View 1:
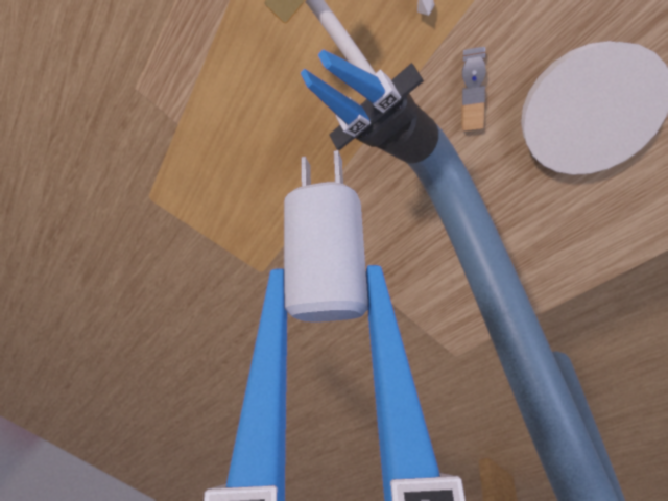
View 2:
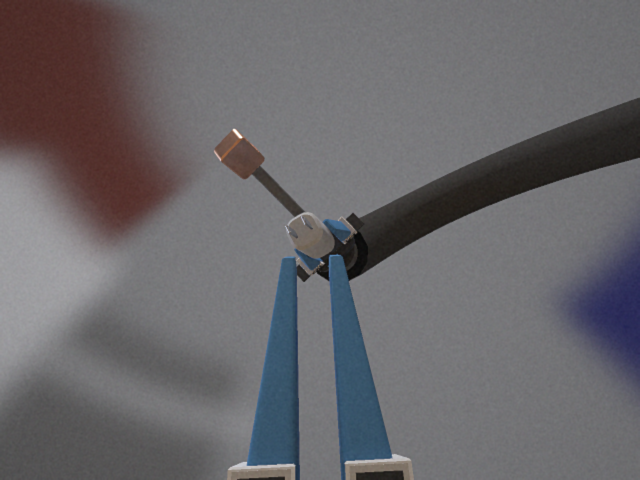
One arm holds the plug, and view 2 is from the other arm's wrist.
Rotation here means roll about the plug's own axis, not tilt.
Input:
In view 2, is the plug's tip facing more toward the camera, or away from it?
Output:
Toward
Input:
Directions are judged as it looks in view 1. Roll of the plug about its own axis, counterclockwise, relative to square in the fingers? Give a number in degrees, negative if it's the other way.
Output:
15
